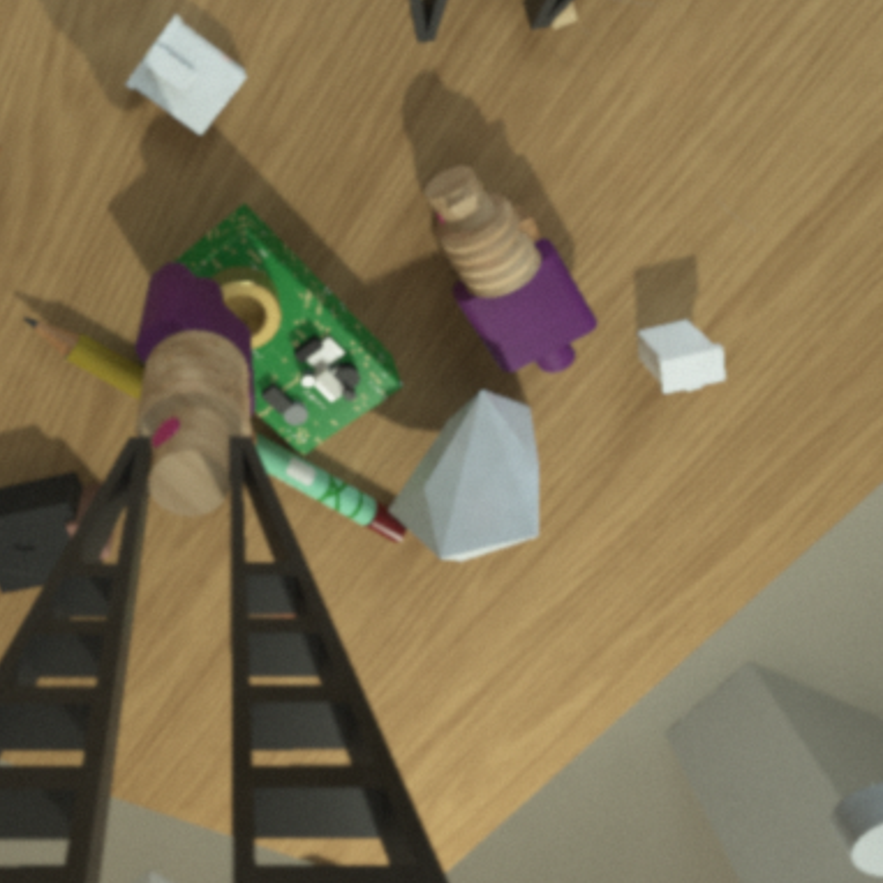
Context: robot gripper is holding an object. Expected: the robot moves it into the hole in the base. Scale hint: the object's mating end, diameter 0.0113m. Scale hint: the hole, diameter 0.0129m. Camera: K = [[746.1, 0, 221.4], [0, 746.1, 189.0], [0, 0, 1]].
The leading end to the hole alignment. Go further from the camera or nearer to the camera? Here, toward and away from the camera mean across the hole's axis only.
Further
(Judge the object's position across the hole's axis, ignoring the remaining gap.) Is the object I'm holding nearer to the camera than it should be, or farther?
It's nearer than it should be.
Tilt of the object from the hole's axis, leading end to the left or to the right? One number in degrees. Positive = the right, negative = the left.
0
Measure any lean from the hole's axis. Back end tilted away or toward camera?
toward
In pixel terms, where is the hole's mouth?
(240, 317)
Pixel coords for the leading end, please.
(201, 295)
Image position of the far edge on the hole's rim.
(240, 338)
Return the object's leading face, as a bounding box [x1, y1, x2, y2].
[180, 277, 222, 314]
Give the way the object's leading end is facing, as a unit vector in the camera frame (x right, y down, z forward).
[0.01, -0.34, 0.94]
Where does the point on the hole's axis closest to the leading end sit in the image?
(241, 326)
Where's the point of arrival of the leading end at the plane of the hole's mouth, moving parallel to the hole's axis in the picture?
(202, 287)
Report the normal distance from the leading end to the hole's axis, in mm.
14
